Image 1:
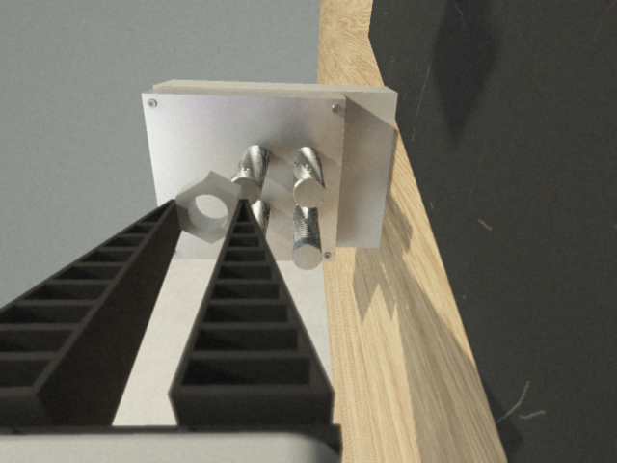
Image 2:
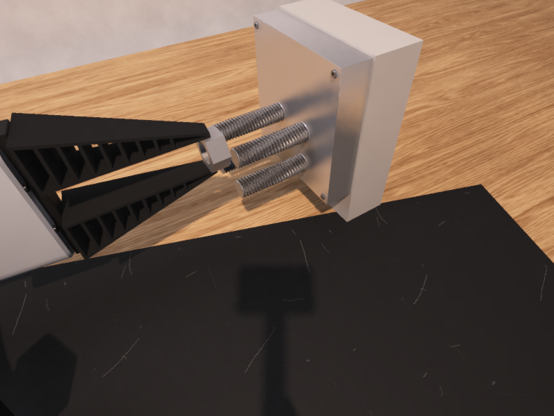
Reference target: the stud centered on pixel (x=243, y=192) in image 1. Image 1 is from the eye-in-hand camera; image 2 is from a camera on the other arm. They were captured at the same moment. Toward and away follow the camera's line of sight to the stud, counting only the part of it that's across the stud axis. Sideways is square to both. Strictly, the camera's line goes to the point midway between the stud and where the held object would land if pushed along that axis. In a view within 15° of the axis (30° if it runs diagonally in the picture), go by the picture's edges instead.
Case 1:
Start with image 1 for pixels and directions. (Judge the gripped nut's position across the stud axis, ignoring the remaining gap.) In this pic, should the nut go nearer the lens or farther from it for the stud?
Nearer
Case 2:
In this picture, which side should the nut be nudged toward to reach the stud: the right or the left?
It should be nudged toward the right.
